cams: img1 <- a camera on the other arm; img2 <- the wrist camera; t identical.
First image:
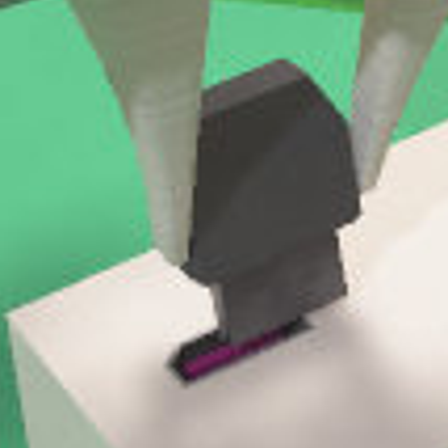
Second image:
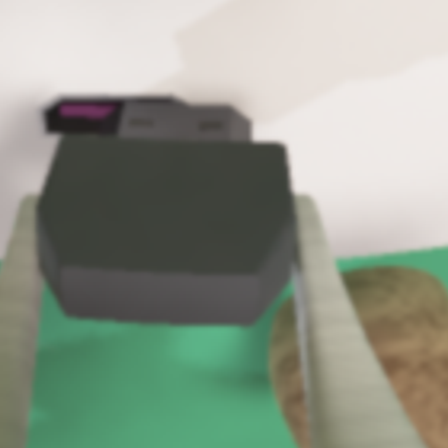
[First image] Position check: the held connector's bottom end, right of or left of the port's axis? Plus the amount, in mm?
Right, 4.9 mm

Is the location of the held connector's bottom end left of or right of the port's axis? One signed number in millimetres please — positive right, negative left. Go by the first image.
4.9

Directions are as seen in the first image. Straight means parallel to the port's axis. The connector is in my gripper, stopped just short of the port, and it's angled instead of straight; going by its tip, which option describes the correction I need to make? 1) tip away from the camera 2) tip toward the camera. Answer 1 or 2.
1

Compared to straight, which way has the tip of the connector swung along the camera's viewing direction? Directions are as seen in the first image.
Toward the camera

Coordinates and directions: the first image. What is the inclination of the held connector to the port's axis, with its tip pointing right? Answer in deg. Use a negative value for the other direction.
7

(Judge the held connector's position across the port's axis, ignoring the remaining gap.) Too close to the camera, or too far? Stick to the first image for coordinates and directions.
Too far.

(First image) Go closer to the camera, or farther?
Closer.

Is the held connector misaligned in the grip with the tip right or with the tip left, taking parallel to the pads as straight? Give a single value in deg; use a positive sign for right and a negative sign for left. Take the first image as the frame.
3
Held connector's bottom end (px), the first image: [280, 314]
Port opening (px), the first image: [234, 341]
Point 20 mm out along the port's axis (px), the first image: [225, 189]
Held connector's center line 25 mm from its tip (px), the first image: [238, 99]
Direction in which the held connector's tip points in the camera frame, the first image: [0.17, 0.83, 0.54]
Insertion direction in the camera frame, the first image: [0.04, 0.73, 0.68]
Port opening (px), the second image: [118, 116]
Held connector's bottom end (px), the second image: [177, 121]
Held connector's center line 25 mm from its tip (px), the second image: [160, 290]
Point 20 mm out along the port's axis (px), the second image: [99, 276]
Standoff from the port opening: 0.7 mm
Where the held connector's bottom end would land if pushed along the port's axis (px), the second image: [177, 116]
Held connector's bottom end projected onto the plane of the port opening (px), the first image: [280, 319]

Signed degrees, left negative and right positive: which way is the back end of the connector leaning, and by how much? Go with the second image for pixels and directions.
-3°

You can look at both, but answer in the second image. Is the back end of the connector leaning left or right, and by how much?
Left, 3°
